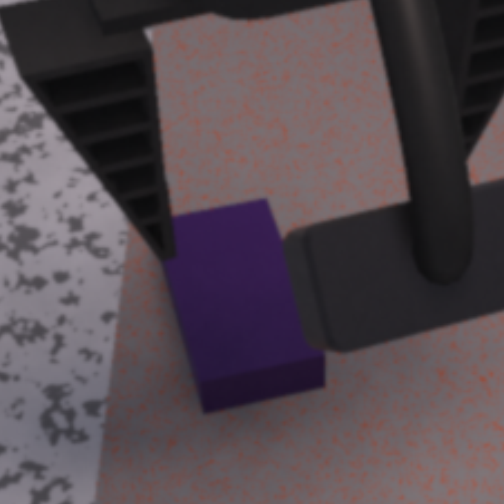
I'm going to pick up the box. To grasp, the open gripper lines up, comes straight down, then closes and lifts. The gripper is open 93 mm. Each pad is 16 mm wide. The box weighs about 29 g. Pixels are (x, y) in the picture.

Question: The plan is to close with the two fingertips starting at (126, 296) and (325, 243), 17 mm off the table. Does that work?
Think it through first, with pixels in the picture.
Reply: Way in: clear.
The fingers overlap it by 4 mm from their tips.
Width at the pads: 54 mm
Once gripped, the pads press on it about 5° from head-on.
Weight: about 29 g
Center of mass: (236, 300), 14 mm horizontally from the middle of where it's gripped
The pads can hold that.
Answer: Yes
